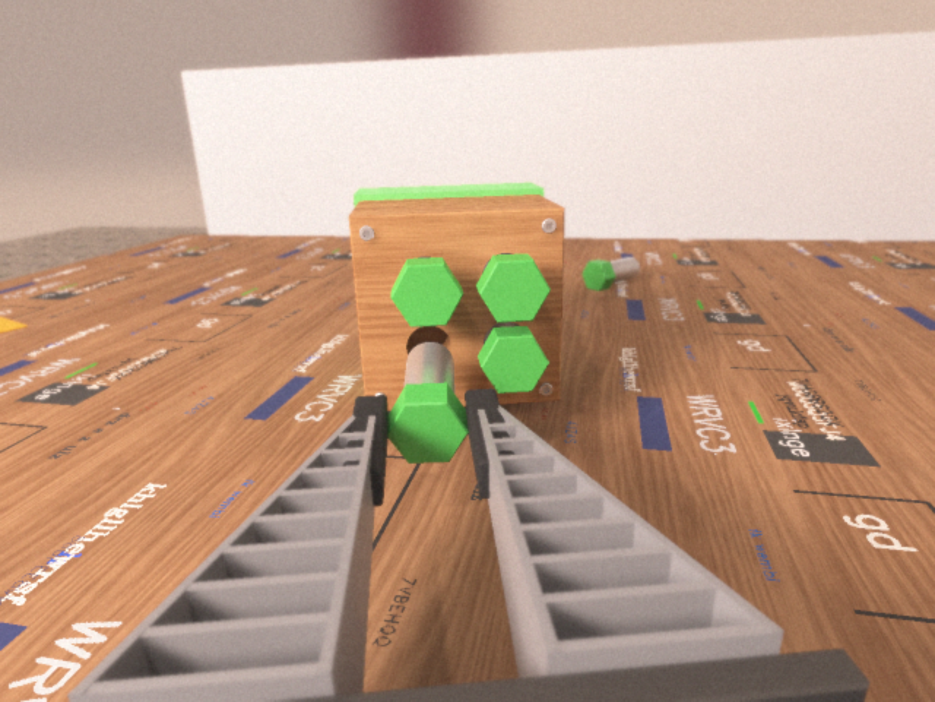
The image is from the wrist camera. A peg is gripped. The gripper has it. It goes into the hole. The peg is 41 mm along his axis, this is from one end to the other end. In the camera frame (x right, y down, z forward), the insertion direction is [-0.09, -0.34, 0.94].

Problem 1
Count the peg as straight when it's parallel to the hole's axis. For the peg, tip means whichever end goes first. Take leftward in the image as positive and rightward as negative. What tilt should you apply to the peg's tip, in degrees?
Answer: 3°
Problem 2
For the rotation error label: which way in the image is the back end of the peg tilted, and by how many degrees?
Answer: Left, 3°
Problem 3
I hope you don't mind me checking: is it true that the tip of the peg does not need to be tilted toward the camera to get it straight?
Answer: Yes
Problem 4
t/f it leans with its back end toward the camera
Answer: false
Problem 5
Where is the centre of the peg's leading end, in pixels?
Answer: x=430, y=363
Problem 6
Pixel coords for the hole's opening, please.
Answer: x=429, y=347
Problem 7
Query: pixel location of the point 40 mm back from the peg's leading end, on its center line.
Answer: x=427, y=433
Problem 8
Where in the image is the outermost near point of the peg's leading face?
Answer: x=428, y=342
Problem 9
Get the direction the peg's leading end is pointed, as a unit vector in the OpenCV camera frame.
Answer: [-0.03, -0.45, 0.89]
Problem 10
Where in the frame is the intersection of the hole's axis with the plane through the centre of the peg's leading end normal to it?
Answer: x=430, y=364
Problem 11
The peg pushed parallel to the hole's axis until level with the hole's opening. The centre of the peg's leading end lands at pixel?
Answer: x=429, y=346
